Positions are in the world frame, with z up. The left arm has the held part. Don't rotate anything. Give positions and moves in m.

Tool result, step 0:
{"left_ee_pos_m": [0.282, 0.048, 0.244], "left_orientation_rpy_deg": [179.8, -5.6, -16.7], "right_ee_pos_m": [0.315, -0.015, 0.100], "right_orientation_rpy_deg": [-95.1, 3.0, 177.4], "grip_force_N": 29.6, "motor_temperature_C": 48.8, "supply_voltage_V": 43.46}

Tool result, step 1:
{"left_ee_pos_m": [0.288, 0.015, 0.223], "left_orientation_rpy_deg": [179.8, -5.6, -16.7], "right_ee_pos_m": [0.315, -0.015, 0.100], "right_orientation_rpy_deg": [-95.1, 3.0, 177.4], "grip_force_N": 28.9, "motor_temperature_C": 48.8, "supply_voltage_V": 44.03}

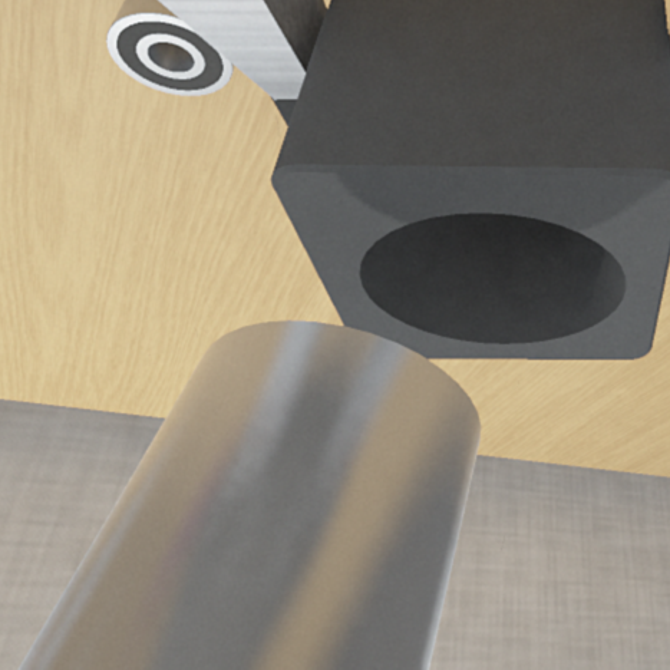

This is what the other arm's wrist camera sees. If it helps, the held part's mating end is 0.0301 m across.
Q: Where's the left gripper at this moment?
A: [0.288, 0.015, 0.223]
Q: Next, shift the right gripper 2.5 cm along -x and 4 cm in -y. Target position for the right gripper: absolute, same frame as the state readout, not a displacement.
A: [0.290, -0.055, 0.100]
